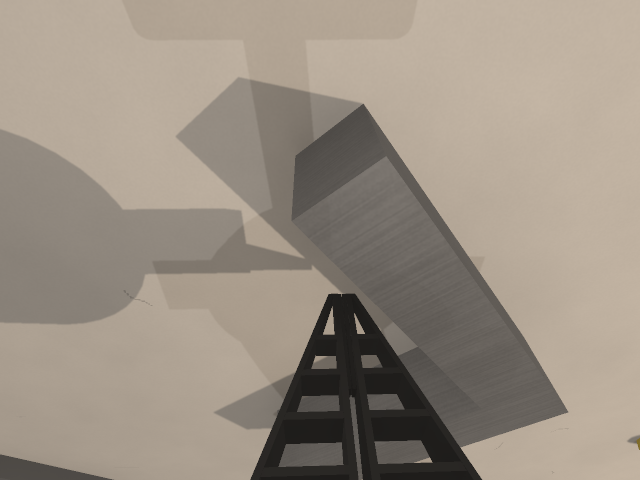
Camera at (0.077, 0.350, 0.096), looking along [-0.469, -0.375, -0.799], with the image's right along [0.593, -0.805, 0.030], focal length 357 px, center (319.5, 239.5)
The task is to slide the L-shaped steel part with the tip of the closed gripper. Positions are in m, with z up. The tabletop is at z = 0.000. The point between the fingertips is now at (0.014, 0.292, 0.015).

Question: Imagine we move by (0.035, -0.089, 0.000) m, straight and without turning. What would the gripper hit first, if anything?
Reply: The L-shaped steel part

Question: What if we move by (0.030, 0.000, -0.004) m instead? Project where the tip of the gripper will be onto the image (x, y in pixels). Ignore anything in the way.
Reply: (404, 229)

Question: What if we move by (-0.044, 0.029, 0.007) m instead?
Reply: (193, 354)

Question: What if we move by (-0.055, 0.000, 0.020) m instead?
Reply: (249, 430)

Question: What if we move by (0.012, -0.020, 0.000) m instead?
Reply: (412, 301)
